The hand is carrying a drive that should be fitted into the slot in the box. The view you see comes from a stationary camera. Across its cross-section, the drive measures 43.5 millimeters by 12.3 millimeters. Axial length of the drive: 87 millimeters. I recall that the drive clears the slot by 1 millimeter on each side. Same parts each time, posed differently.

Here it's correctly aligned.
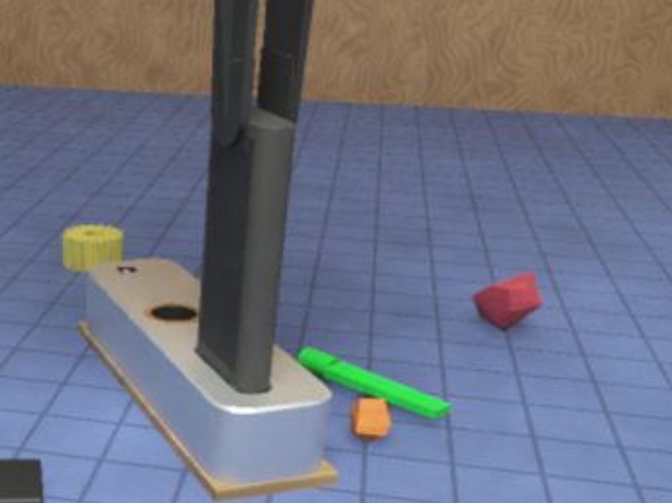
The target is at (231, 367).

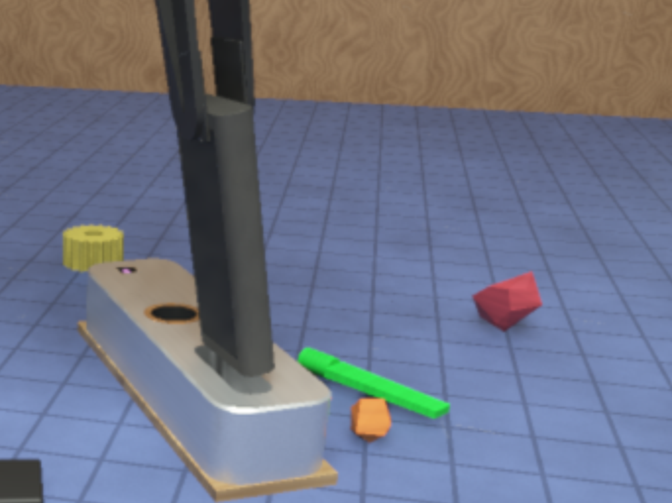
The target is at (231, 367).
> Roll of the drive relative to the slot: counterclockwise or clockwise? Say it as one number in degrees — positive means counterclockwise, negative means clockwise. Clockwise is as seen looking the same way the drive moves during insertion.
0

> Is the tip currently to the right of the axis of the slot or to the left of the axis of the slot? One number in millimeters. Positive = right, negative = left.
1.4

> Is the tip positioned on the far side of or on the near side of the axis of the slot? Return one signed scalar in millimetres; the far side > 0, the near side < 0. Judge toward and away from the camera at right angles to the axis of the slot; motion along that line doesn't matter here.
3.2

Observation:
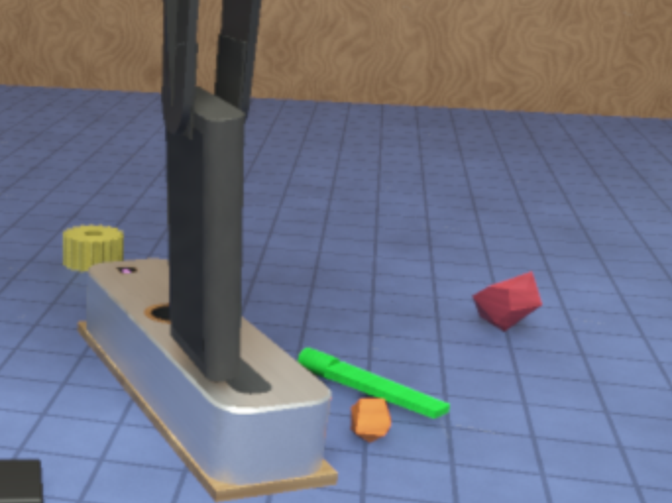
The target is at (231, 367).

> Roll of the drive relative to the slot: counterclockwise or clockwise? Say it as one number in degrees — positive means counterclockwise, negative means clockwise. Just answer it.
-1

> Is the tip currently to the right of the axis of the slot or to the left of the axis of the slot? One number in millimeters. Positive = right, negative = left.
-10.0

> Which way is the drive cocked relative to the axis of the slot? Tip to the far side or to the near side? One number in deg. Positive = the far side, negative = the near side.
5

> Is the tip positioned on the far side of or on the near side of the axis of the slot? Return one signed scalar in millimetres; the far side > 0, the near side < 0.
-2.0

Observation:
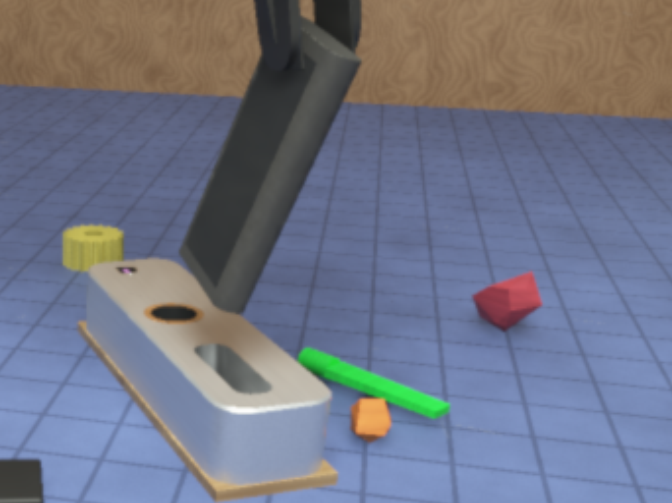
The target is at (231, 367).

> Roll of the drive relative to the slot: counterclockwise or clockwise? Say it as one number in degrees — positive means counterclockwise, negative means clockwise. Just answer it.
0

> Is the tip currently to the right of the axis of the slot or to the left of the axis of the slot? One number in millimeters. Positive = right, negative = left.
-9.8

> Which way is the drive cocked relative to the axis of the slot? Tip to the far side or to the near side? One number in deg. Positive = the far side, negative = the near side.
4

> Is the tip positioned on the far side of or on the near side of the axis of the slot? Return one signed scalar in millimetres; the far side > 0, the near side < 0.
8.4

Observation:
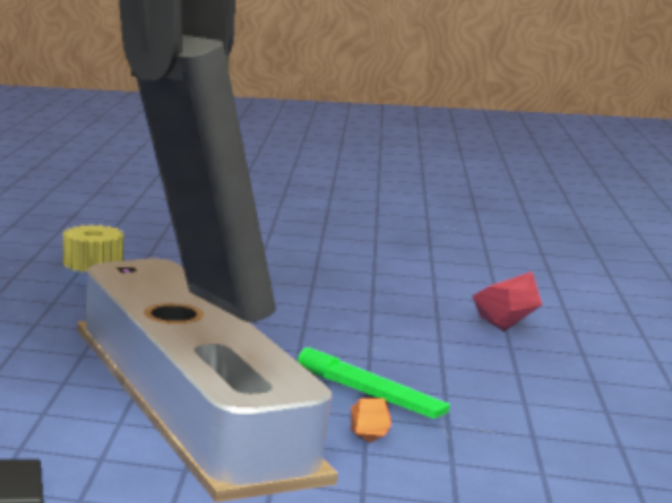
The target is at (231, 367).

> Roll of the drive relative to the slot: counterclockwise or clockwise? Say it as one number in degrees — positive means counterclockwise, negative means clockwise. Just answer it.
9

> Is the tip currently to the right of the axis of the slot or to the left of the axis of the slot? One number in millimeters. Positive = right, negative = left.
-2.2

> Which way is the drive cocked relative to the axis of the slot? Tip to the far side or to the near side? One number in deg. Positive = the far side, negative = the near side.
8

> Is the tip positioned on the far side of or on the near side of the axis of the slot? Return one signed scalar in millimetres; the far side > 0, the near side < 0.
-1.3

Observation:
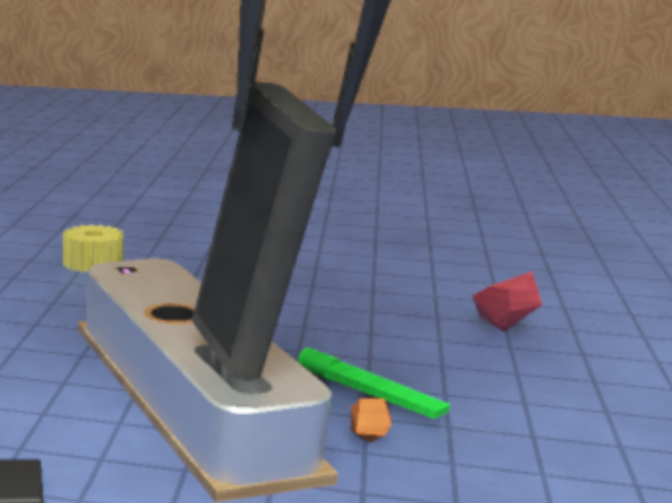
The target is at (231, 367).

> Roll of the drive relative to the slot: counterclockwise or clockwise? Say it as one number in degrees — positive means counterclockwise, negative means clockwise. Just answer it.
1

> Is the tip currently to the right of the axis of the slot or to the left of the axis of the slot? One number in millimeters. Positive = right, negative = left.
-2.8

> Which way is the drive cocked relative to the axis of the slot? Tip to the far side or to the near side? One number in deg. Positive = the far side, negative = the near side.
6

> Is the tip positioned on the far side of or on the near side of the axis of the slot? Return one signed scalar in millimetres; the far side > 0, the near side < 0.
5.3

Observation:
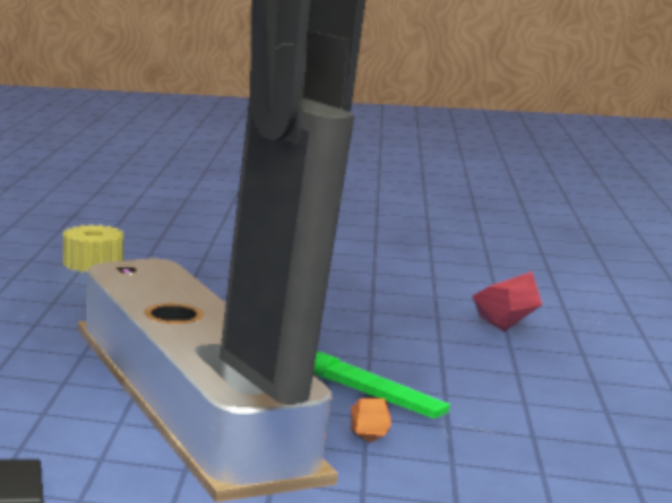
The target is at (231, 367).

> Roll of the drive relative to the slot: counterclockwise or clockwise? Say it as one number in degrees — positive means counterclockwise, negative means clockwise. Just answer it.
6

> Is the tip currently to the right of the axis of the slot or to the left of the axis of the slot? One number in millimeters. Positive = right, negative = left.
10.7

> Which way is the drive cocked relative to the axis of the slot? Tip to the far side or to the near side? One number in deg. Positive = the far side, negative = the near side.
-1

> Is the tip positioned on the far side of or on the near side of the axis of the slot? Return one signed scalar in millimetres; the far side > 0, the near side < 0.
-25.3

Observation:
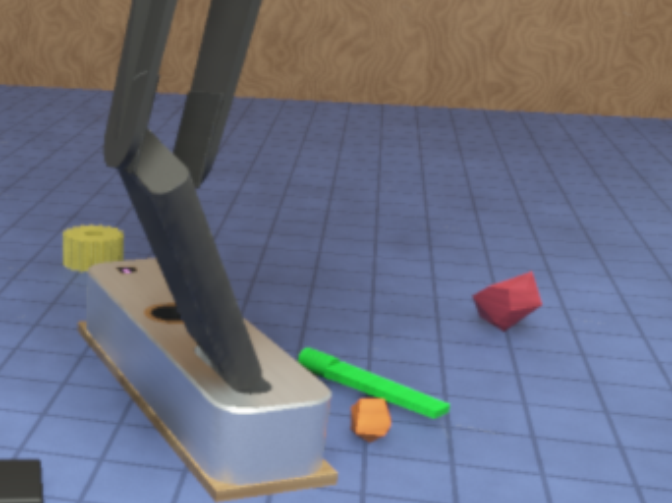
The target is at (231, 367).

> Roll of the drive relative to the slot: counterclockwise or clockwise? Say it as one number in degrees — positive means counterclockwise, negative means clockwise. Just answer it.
2

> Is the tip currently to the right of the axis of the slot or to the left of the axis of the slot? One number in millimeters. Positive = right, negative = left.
-3.4

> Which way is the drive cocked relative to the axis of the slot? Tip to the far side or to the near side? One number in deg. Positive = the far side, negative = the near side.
26

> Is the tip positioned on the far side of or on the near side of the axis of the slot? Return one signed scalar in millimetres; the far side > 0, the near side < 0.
-0.7
